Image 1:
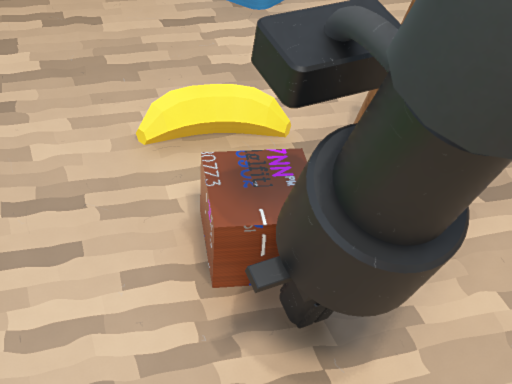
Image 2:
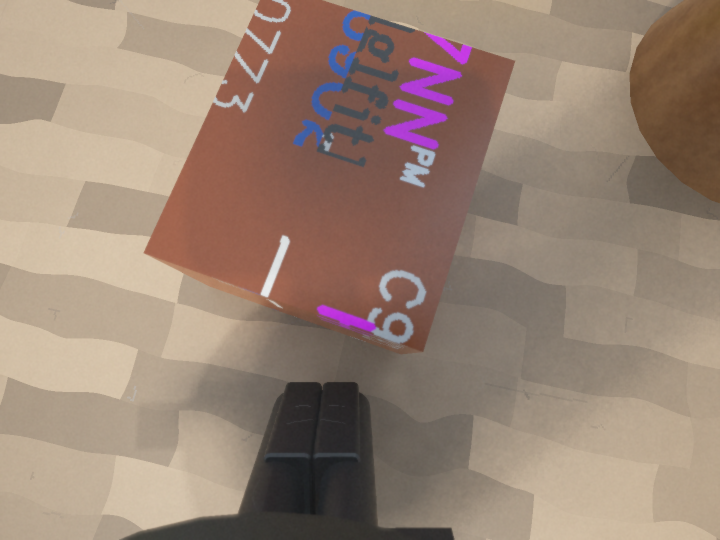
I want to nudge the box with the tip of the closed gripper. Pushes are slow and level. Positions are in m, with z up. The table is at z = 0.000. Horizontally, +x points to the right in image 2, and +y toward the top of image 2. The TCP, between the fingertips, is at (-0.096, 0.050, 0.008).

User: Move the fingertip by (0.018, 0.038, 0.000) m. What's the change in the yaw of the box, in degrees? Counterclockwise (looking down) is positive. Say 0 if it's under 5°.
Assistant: 23

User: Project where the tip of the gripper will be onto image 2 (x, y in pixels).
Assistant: (386, 285)

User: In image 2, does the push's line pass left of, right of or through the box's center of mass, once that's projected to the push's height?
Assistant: Right of it
